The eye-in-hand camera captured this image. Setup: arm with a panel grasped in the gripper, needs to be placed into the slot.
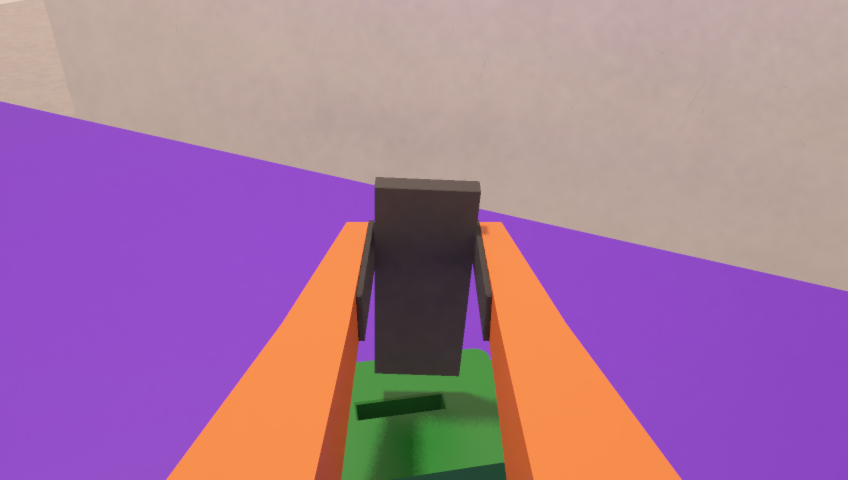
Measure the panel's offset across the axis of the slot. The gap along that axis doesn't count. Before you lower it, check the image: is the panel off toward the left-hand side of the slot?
No

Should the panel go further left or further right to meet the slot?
left

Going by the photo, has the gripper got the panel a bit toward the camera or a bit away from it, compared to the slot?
A bit away from the camera, 3.8 mm.

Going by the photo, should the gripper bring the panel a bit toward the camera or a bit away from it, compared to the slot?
A bit toward the camera, 3.8 mm.

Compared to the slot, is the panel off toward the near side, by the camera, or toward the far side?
Toward the far side, 3.8 mm.

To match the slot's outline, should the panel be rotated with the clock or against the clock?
against

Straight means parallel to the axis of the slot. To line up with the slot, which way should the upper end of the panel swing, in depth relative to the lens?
Away from the lens

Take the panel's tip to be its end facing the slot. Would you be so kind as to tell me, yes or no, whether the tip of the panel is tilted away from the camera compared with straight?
Yes

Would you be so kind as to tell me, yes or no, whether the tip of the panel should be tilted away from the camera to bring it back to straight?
No

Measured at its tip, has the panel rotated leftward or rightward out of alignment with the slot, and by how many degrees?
Leftward, 2°
